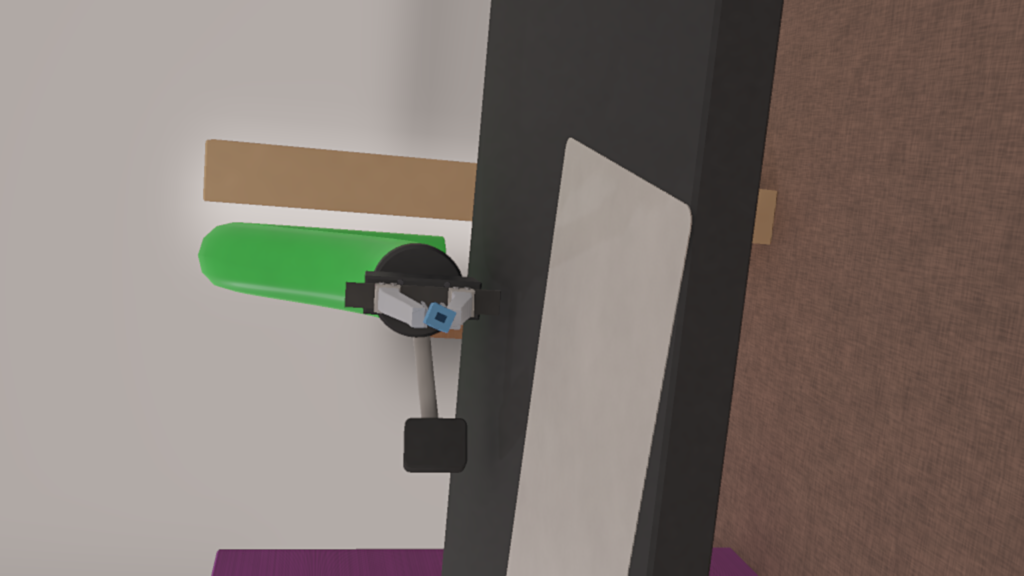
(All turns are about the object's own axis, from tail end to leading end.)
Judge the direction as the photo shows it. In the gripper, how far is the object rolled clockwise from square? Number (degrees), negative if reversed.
21
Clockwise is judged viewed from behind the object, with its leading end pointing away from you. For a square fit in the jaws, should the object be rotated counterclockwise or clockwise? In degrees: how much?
clockwise, 21 degrees
